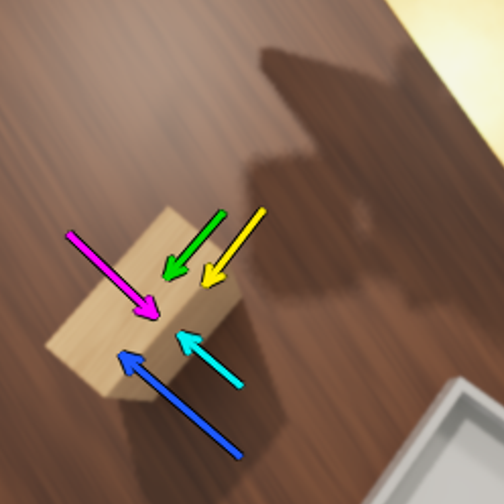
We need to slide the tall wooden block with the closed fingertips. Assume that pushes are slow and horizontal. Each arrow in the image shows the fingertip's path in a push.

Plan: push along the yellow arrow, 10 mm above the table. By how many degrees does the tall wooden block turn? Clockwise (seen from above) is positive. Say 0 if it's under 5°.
0
